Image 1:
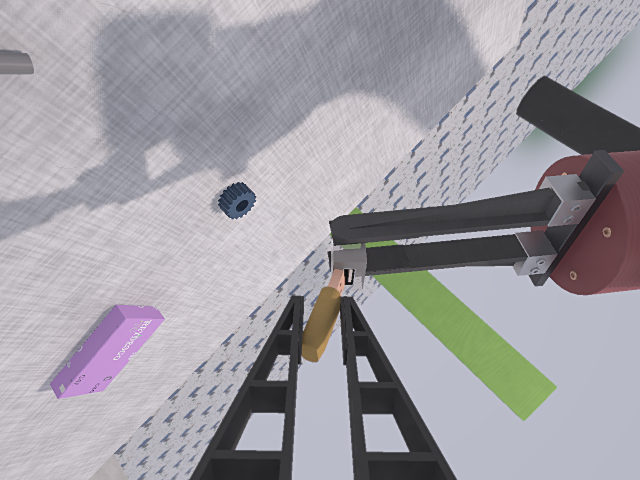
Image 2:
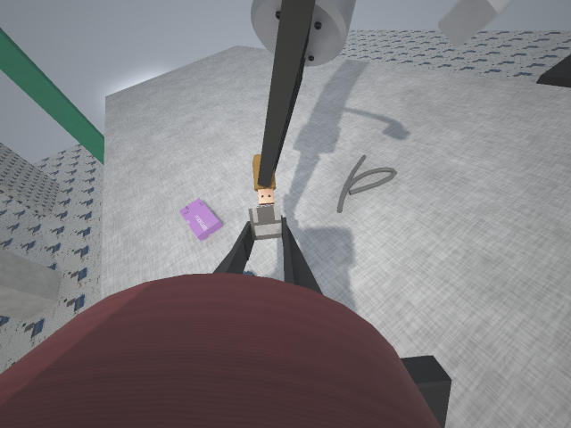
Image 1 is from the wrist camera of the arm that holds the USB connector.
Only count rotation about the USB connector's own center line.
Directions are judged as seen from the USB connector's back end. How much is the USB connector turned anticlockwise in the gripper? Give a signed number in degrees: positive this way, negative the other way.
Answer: 5

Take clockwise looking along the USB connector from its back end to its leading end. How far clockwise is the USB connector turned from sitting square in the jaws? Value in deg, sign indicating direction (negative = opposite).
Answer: -5

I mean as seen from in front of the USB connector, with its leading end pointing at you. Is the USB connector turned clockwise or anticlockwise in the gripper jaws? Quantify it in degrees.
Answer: clockwise, 5°
